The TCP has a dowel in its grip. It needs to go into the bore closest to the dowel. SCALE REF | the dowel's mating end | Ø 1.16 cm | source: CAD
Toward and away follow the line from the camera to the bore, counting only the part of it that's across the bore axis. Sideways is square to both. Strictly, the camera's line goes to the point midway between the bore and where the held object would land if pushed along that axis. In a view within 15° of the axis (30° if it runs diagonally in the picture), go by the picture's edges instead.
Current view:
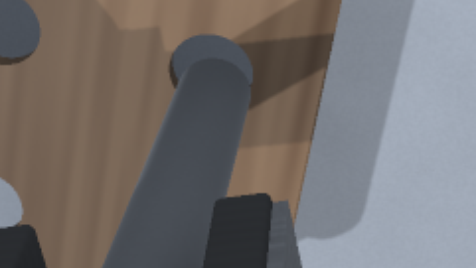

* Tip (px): [214, 91]
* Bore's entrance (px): [210, 72]
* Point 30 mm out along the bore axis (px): [163, 188]
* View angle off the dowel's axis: 29 degrees
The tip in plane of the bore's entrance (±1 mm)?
Yes
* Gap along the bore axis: 0.5 mm
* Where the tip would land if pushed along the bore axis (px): [215, 90]
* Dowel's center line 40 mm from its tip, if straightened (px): [147, 266]
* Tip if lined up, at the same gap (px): [210, 74]
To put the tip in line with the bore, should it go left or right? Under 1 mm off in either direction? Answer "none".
Left
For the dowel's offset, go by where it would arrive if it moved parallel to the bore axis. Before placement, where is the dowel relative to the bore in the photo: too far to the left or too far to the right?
It's too far to the right.
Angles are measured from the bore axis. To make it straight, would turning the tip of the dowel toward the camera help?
Yes
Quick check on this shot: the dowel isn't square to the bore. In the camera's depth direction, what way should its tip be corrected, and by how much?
Toward the camera, 4°
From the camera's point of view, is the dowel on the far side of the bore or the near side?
The far side
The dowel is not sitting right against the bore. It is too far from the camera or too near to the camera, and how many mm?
Too far from the camera, by 2.7 mm.
